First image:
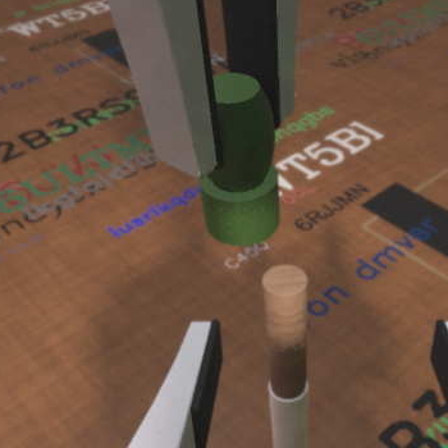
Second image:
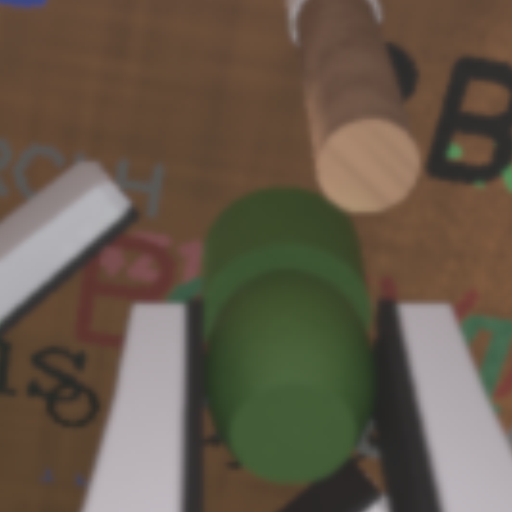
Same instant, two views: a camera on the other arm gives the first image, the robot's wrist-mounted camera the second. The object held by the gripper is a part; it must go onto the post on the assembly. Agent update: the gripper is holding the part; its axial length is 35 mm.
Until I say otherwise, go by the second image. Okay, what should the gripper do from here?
Shift the part 13 mm right and 5 mm to the far side. Then push it straight on.
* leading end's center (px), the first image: (242,221)
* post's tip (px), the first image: (284,280)
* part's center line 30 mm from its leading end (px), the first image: (231,109)
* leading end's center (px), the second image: (281,256)
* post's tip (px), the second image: (368,166)
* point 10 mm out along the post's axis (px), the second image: (375,200)
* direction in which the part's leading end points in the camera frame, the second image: [0.01, -0.57, 0.82]
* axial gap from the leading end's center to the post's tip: 30 mm
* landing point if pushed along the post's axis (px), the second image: (271,149)
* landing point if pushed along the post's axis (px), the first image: (251,302)
